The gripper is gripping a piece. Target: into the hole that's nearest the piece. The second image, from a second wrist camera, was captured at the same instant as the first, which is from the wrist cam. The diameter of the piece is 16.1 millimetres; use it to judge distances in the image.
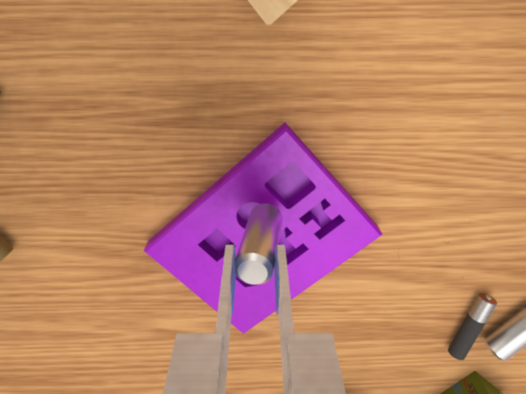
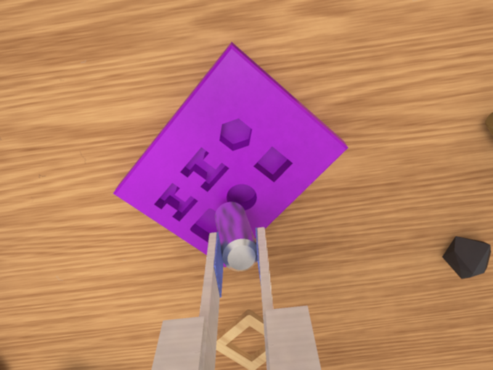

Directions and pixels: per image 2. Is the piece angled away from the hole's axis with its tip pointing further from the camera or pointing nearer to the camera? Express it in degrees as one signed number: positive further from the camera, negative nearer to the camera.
6
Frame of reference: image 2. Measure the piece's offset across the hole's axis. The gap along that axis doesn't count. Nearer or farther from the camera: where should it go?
nearer
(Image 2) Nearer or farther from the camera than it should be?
farther
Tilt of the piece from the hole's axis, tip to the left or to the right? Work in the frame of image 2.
Left
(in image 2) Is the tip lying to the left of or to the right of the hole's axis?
Left
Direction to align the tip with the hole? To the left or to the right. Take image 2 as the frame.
Right
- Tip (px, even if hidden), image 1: (266, 215)
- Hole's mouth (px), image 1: (252, 216)
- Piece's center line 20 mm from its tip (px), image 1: (260, 239)
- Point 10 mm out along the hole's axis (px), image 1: (252, 226)
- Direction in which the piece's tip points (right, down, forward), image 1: [0.14, -0.48, 0.86]
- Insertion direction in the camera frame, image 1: [-0.01, -0.42, 0.91]
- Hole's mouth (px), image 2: (241, 197)
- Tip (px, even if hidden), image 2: (229, 214)
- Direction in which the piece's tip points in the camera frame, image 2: [-0.16, -0.36, 0.92]
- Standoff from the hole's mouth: 0.80 cm
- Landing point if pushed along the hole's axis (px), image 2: (230, 206)
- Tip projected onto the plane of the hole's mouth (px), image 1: (266, 208)
